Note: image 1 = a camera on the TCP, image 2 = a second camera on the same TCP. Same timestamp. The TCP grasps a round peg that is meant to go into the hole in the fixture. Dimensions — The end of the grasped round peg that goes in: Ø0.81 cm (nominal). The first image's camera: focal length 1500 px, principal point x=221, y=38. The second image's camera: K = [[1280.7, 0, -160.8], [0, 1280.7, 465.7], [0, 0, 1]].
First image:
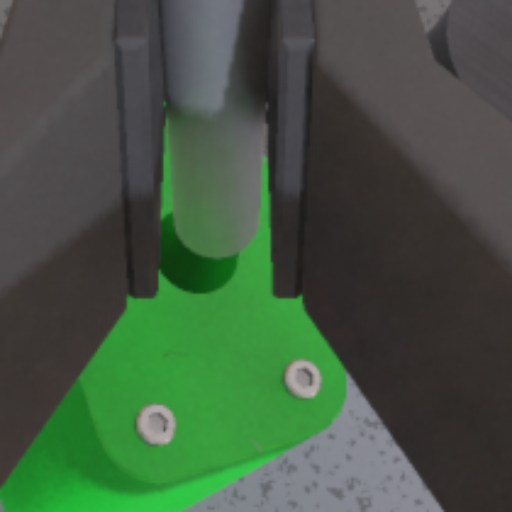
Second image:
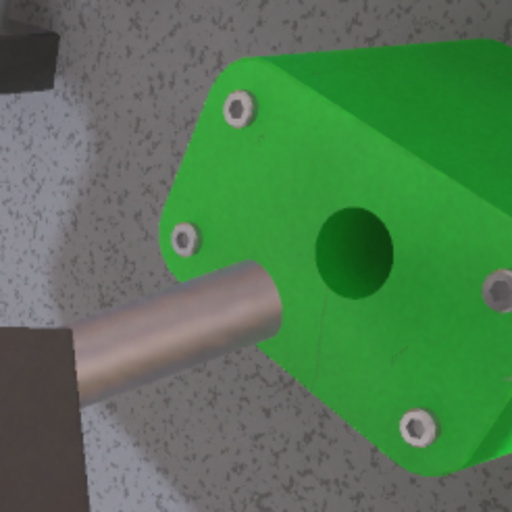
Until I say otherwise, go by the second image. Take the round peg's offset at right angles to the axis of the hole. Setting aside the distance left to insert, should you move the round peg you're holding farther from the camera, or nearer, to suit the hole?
Nearer
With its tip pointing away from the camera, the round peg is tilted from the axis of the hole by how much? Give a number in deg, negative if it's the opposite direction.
-18
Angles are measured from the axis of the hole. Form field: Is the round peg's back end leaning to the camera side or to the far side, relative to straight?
The back end leans 18° to the far side.
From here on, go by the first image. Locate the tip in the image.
x=216, y=217
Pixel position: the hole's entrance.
x=195, y=249
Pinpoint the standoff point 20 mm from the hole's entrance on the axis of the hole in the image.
x=266, y=178
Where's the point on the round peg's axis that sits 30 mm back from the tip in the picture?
x=215, y=67
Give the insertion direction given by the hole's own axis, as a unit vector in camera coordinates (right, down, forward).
[-0.34, 0.44, 0.83]
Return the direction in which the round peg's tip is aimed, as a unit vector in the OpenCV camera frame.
[0.00, 0.49, 0.87]
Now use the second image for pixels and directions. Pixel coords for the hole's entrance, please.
x=353, y=253
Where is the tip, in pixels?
x=257, y=299
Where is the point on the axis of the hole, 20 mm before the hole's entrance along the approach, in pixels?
x=213, y=281
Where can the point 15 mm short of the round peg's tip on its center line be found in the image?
x=120, y=349
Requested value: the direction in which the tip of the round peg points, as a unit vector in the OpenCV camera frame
[0.92, -0.34, 0.17]
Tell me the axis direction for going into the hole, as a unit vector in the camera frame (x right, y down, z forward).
[0.85, -0.21, 0.48]
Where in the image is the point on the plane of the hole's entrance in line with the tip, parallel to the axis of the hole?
x=345, y=280
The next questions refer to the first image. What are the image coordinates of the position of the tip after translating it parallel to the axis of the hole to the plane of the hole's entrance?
x=173, y=262
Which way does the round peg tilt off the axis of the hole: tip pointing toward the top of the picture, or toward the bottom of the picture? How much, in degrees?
Down, 1°
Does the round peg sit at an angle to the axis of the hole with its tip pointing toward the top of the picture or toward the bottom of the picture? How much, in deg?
Down, 1°
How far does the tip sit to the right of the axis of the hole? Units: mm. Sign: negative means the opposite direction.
-2
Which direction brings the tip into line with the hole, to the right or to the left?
Right
